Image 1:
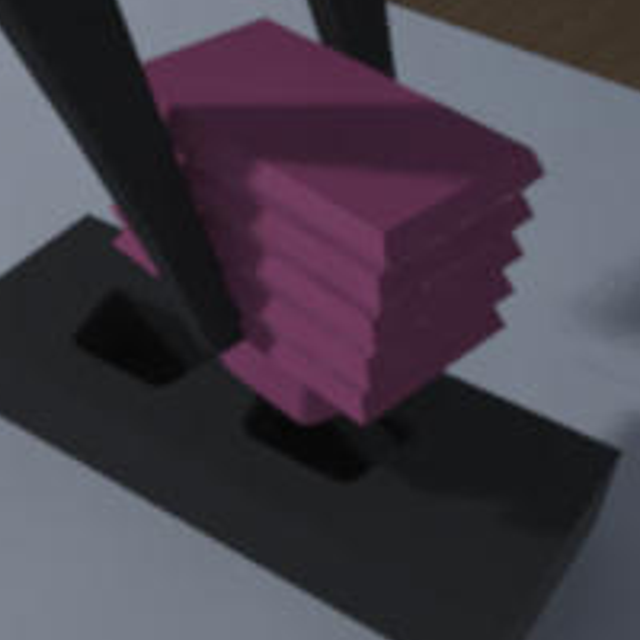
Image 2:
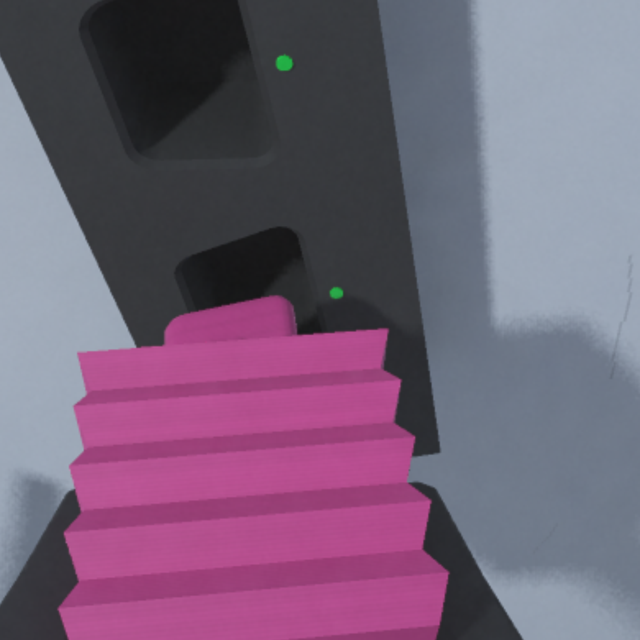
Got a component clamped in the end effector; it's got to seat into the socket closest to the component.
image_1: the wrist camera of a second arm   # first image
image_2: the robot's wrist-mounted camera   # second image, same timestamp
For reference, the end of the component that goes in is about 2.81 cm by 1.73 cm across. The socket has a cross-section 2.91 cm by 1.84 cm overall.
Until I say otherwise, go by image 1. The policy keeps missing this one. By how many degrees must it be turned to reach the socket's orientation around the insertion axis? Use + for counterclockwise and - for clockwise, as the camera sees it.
11°
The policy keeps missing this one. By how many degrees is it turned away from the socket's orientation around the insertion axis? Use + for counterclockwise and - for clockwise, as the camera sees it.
-11°
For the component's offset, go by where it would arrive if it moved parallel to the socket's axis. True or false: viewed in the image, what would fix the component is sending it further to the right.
True
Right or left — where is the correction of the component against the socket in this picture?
Right
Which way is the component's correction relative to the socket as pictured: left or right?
Right
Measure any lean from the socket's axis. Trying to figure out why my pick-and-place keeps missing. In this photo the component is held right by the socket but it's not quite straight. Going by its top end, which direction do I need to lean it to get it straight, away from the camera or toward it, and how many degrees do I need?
Toward the camera, 2°
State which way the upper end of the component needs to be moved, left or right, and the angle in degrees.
Left, 3 degrees
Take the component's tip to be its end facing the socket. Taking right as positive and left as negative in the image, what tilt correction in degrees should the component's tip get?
3°
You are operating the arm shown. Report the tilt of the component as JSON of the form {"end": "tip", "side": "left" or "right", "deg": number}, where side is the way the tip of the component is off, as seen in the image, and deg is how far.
{"end": "tip", "side": "left", "deg": 3}
